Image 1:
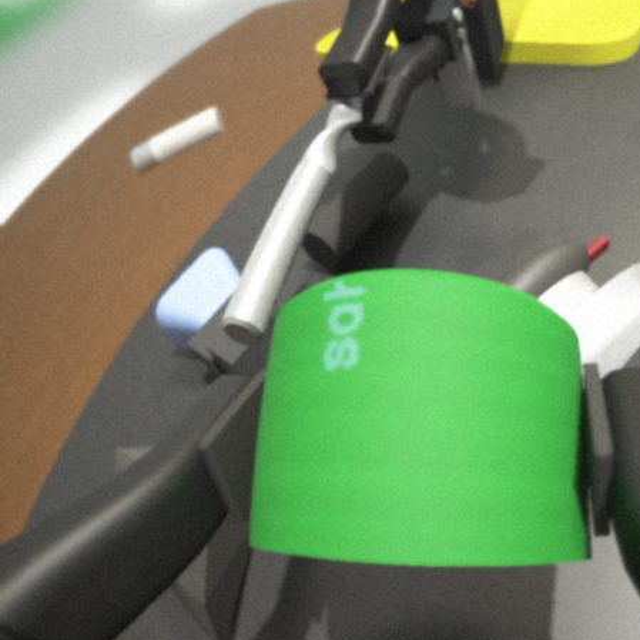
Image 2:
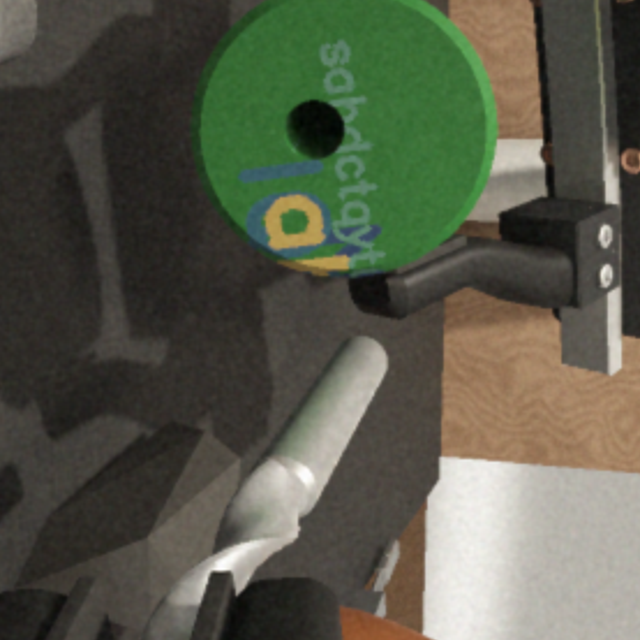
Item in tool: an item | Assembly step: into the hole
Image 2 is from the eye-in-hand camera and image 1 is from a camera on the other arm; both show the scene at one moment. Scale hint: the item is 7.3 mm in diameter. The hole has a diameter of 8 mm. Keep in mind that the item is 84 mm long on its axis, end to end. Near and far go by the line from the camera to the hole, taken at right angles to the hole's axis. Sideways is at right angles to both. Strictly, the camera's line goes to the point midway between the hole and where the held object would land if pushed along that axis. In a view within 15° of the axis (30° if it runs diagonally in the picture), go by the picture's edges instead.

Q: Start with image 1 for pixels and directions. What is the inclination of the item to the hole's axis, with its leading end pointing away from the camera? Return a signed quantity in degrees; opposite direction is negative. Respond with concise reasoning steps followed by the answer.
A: Leading end at (240, 334)
50 mm back along its center line: (333, 137)
If it were straight, that would be at (308, 102)
The difference has a component of 25.1 px away from the camera
At about 3.32 px/mm, that's 25.1 / 3.32 = 7.6 mm
Its tail end leans asin(7.6 / 50) = 9° that way, so its leading end points toward the camera
=> -9
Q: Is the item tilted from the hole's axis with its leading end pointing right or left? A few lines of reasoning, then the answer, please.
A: Leading end at (240, 334)
50 mm back along its center line: (333, 137)
If it were straight, that would be at (308, 102)
The difference has a component of 30.6 px right
At about 4.64 px/mm, that's 30.6 / 4.64 = 6.6 mm
Its tail end leans asin(6.6 / 50) = 8° that way, so its leading end points left
=> left
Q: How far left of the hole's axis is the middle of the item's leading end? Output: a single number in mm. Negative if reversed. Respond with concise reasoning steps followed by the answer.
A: Leading end at (240, 334), hole at (439, 349)
Gap along the axis ≈ 2.0 mm
Pushed straight in, it lands at (238, 347)
Its miss has a component of 201.4 px left
Scale that way ≈ 6.8 px/mm
Offset = 201.4 / 6.8 = 29.6 mm
=> 29.6
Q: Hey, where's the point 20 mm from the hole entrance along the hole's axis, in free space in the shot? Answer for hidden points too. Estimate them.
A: (448, 229)
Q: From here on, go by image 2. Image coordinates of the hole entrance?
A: (314, 130)
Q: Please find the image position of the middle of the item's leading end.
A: (362, 359)
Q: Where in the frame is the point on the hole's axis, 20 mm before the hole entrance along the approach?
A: (300, 153)
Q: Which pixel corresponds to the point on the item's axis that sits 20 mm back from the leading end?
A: (325, 418)
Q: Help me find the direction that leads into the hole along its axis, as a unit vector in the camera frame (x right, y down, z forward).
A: [-0.01, -0.49, 0.87]
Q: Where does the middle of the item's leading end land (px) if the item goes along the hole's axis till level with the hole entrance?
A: (362, 353)
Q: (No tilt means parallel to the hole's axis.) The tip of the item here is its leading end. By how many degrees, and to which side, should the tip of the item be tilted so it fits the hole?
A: 12° to the left
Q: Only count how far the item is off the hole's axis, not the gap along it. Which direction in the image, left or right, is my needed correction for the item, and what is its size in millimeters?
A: Left, 11.8 mm
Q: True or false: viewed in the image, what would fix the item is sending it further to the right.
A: False
